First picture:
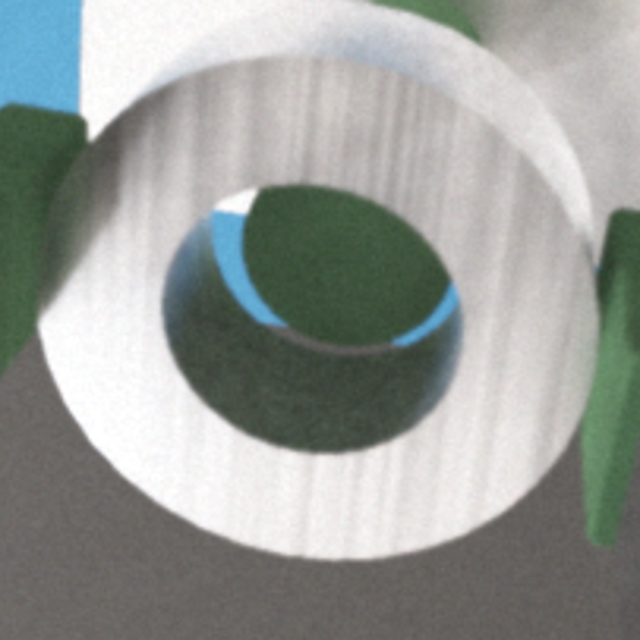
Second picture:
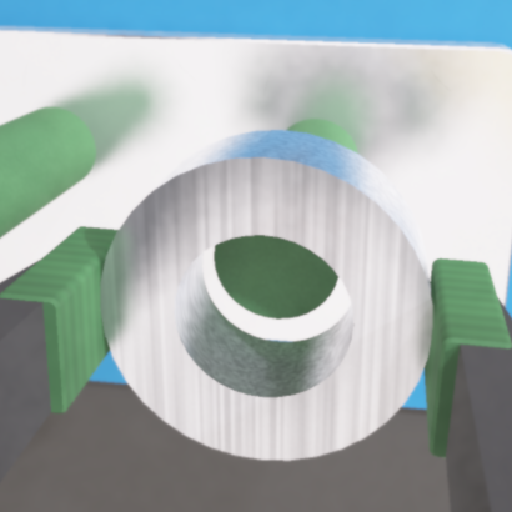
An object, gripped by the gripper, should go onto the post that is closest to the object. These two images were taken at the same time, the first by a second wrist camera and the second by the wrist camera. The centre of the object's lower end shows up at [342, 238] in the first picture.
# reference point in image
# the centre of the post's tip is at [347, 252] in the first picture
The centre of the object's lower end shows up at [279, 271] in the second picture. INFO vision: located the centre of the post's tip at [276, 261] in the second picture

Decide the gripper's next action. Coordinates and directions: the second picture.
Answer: It's lined up and straight, so guide it straight on.
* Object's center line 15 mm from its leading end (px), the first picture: [316, 307]
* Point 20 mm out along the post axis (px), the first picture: [314, 349]
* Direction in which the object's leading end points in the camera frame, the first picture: [0.12, -0.30, 0.95]
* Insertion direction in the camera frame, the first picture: [0.11, -0.30, 0.95]
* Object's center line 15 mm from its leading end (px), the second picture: [266, 309]
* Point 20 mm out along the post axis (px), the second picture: [256, 313]
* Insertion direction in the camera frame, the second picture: [0.11, -0.30, 0.95]
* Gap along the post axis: 0.4 mm
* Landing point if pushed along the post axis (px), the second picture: [280, 270]
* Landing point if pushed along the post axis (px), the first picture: [342, 236]

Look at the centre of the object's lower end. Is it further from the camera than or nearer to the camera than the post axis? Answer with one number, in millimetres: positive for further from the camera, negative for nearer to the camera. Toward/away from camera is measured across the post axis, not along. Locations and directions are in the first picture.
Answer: -1.6

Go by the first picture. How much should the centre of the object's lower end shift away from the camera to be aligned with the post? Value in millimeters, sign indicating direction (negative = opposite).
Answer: 1.6
